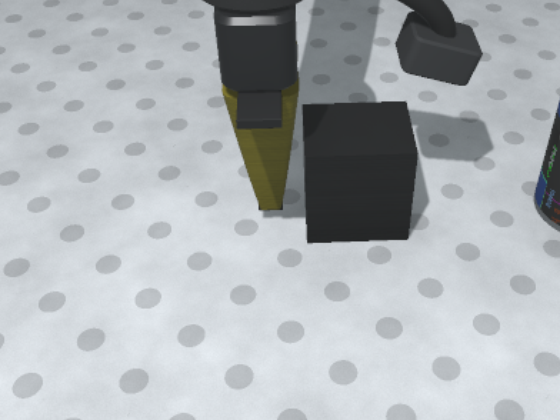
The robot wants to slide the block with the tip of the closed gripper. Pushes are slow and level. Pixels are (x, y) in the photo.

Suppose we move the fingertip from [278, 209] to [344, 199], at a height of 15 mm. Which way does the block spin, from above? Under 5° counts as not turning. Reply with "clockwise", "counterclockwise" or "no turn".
no turn
